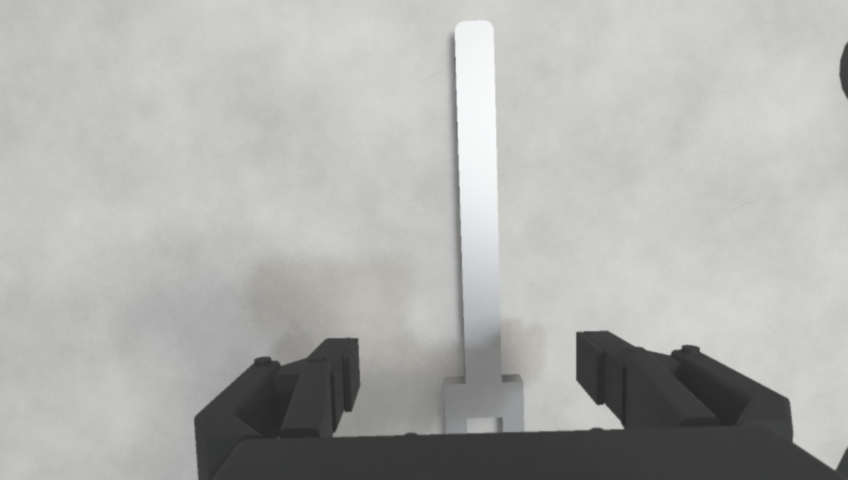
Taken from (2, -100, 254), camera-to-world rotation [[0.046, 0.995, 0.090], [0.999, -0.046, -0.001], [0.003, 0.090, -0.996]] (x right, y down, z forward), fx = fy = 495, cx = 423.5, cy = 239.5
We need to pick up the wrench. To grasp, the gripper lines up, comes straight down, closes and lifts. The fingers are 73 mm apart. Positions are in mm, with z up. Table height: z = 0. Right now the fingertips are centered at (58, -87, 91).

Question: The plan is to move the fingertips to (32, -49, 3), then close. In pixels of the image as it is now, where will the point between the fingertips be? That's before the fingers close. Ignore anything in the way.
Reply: (524, 248)

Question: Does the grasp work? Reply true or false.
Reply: true

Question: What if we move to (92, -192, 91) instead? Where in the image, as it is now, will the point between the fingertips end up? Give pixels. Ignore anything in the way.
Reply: (168, 468)

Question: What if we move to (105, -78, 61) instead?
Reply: (488, 447)
